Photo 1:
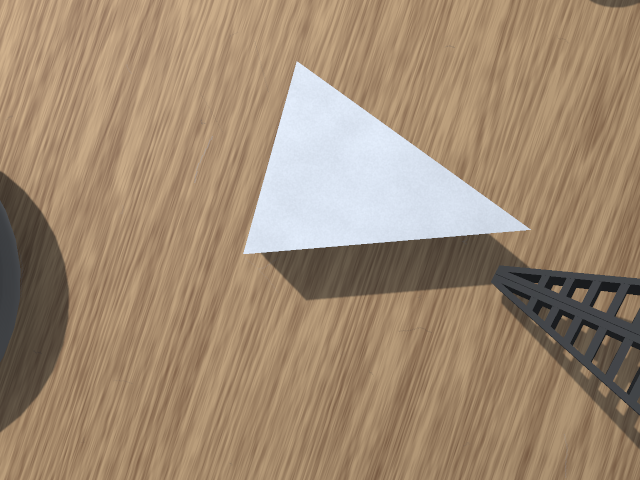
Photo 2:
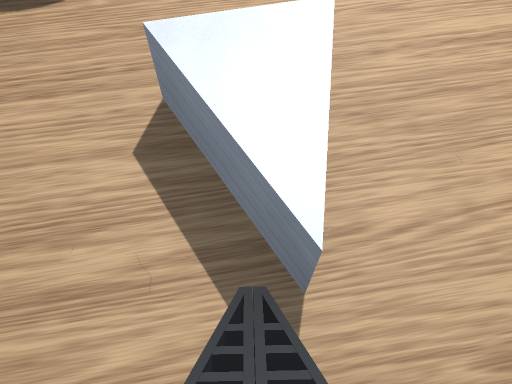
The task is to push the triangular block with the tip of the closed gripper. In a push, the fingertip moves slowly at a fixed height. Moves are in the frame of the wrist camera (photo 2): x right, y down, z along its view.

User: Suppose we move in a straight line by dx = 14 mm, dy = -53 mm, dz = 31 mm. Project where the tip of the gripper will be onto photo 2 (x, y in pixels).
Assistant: (289, 148)

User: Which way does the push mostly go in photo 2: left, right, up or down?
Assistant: up

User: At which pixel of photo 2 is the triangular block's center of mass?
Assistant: (260, 110)

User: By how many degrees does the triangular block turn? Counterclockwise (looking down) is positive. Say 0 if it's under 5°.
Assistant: 32

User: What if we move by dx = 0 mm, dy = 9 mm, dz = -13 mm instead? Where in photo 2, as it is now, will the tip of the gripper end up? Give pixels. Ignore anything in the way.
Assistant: (252, 355)

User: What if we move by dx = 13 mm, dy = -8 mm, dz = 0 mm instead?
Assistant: (296, 285)

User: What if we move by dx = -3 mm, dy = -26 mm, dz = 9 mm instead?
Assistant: (244, 223)

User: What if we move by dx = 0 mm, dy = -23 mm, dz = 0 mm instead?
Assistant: (252, 236)

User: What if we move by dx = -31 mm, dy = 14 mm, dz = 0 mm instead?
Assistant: (153, 356)
